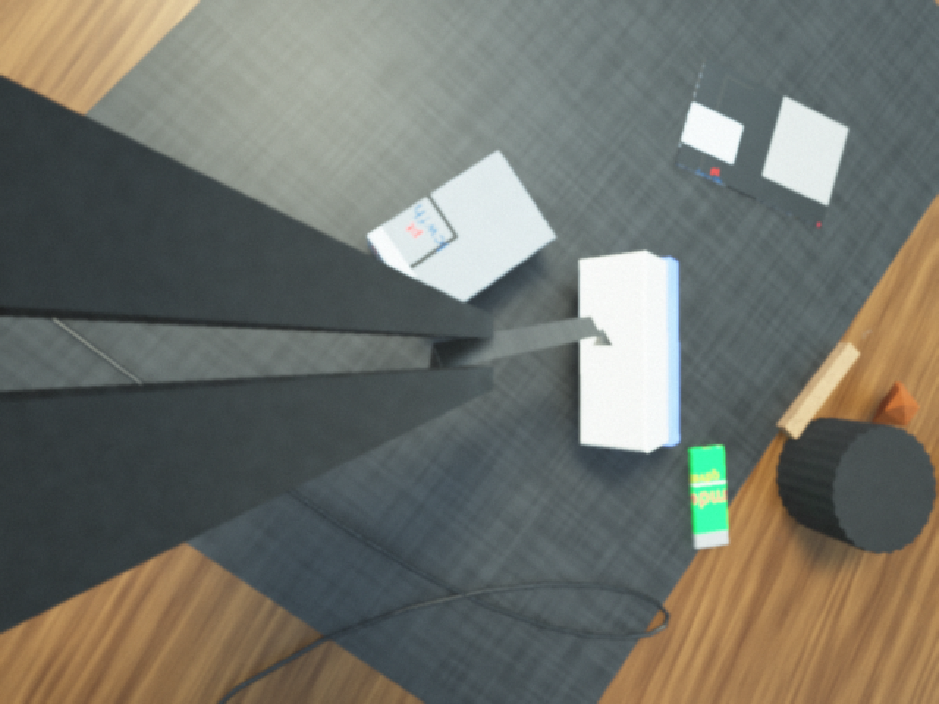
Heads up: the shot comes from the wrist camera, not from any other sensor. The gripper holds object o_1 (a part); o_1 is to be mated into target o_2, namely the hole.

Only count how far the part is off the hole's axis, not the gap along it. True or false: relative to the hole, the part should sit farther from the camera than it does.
True
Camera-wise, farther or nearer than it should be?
Nearer
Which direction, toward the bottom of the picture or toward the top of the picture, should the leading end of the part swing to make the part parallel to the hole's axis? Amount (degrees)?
Down, 11°
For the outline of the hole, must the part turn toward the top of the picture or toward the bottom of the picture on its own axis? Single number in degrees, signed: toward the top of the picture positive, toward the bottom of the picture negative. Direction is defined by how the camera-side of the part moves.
0
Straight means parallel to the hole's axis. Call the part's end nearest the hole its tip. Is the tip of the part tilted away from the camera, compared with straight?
No
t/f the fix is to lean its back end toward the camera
true
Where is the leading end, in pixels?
(593, 329)
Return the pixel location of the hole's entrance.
(602, 339)
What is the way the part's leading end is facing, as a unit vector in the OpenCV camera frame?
[0.84, -0.16, 0.52]
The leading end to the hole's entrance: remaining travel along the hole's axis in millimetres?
31 mm
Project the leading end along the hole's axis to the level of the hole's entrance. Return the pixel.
(626, 332)
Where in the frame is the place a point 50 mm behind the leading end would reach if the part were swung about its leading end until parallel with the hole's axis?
(509, 321)
